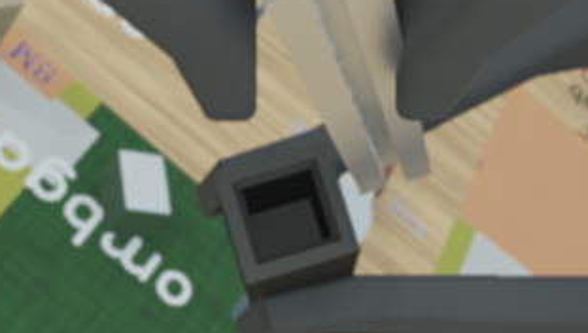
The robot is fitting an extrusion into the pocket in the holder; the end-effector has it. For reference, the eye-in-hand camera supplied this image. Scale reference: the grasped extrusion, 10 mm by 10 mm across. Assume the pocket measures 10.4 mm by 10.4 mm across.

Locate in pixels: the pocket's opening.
(286, 211)
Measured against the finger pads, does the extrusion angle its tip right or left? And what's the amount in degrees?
9 deg right
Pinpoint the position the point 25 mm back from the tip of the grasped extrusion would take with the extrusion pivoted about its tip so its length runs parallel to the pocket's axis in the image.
(402, 93)
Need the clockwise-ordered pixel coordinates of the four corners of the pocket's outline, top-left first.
(240, 187), (310, 166), (332, 235), (262, 256)
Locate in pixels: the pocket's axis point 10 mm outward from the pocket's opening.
(286, 194)
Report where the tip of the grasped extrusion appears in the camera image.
(386, 149)
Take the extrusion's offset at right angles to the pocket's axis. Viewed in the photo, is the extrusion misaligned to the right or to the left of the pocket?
Right
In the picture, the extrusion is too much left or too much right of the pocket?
Too much right
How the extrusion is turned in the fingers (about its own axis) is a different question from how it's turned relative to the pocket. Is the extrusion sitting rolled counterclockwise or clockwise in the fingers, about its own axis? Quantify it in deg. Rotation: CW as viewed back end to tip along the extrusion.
15 deg counterclockwise
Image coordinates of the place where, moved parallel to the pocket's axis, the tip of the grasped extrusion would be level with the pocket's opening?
(383, 162)
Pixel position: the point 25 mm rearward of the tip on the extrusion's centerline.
(369, 101)
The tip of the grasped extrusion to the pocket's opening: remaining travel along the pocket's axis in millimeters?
Hard to tell from nearly end-on: roughly 1 to 20 mm. A side view would help.
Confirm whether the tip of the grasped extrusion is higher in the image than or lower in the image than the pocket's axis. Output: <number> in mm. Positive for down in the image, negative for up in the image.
-7
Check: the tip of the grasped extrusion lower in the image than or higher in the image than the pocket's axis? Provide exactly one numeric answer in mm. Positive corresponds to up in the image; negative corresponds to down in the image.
+7
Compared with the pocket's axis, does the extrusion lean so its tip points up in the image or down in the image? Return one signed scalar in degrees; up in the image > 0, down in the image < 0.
+2
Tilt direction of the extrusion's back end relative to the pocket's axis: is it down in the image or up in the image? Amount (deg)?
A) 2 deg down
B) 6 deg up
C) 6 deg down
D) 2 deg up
A
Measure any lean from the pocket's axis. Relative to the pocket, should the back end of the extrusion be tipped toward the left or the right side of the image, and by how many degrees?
Toward the right side, 9 degrees
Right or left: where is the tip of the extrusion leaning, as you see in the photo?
right
